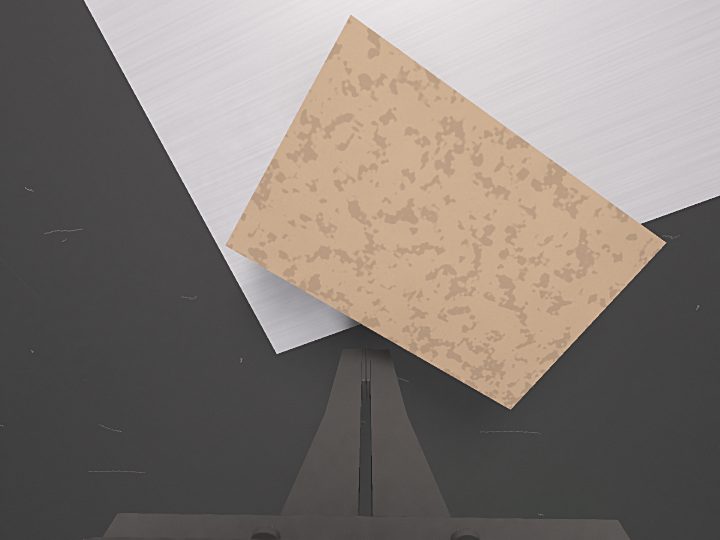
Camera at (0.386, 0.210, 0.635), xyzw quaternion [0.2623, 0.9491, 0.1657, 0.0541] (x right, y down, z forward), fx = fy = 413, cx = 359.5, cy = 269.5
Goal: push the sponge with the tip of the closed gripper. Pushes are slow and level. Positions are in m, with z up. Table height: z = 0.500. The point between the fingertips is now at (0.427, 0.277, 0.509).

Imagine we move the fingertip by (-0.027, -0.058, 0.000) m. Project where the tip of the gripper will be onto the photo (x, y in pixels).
(345, 172)

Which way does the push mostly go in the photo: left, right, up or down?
up

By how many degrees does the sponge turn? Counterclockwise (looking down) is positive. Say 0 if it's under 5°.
-33

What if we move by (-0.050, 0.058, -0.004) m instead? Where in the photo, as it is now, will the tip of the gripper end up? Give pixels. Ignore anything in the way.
(558, 407)
